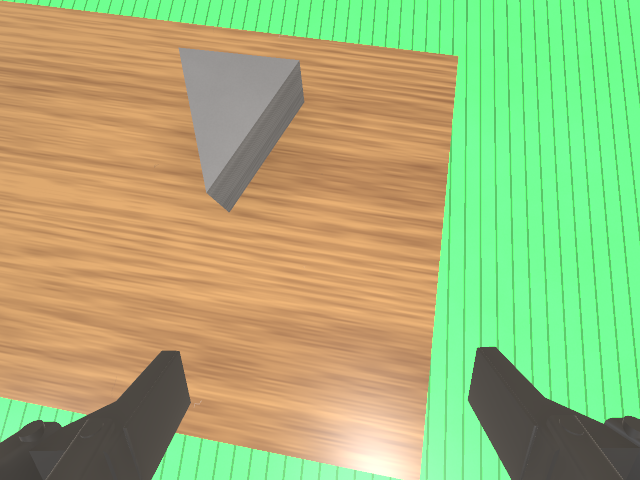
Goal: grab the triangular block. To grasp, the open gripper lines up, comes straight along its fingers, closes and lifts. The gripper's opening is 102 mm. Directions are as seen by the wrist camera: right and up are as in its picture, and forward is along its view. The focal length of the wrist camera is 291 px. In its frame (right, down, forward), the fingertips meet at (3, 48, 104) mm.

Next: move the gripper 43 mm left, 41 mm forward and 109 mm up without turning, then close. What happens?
It's held firmly, and lifts cleanly.
